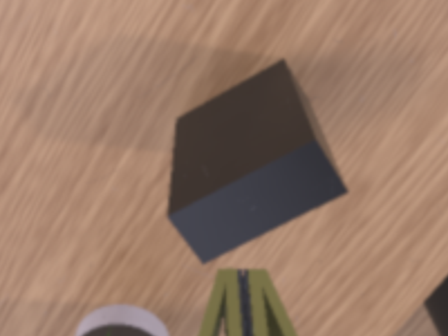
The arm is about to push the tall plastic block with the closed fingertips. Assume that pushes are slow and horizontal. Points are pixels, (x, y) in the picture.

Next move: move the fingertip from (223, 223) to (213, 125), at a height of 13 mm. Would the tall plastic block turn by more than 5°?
Yes.

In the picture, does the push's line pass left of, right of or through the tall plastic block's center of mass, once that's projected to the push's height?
Left of it

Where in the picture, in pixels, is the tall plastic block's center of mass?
(248, 149)
